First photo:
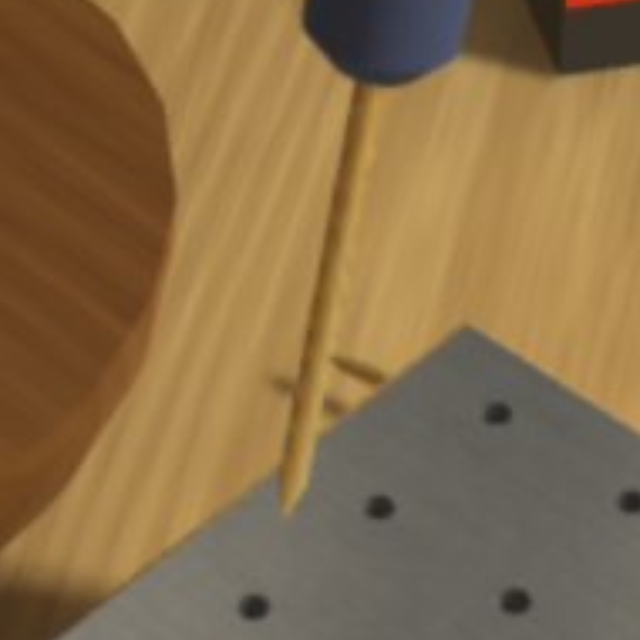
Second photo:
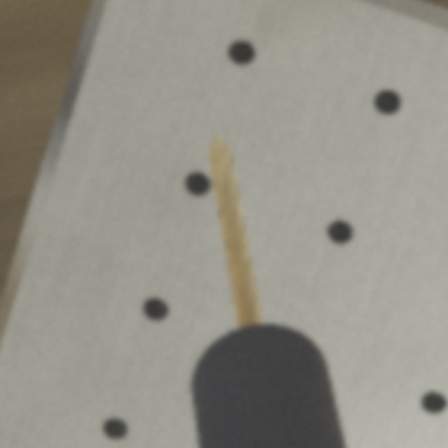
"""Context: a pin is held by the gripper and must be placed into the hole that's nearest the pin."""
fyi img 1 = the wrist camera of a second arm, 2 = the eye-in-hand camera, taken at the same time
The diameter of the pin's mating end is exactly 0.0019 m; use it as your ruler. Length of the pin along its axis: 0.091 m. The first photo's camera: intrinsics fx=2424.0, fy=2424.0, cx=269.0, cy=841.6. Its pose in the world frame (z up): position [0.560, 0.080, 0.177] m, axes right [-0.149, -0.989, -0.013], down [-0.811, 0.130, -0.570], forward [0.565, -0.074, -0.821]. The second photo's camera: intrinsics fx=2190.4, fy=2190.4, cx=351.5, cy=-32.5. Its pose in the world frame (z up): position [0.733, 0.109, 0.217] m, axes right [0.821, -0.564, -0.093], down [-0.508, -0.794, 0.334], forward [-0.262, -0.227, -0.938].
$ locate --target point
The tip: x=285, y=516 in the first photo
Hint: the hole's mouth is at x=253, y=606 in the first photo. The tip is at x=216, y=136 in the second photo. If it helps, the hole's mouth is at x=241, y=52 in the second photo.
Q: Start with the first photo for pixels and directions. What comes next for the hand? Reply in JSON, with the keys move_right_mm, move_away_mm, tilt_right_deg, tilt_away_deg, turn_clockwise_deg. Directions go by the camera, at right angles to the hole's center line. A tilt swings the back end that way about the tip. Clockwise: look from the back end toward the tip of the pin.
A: {"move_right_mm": -2.3, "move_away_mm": 1.7, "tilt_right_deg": -10, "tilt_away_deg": -10, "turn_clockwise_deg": 0}
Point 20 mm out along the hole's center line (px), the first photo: x=247, y=407
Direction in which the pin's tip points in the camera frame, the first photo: [-0.15, 0.70, 0.70]
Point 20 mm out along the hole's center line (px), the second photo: x=205, y=148
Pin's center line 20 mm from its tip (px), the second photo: x=239, y=264
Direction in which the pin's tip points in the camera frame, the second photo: [-0.14, -0.40, 0.91]
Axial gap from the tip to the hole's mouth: 11 mm
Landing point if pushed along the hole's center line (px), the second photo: x=236, y=83
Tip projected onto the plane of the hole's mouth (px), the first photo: x=286, y=624
